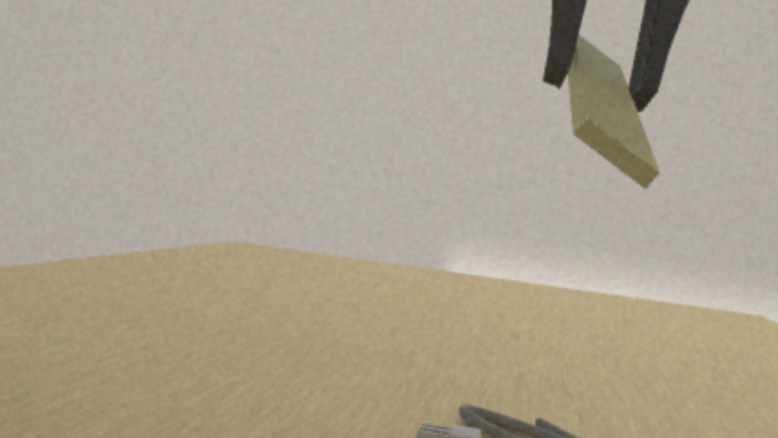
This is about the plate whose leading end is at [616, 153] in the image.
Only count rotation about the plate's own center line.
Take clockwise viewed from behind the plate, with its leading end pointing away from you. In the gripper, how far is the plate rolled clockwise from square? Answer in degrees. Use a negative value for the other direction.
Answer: -20.9

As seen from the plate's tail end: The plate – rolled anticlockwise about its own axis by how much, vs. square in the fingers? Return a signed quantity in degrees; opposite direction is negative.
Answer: +20.9
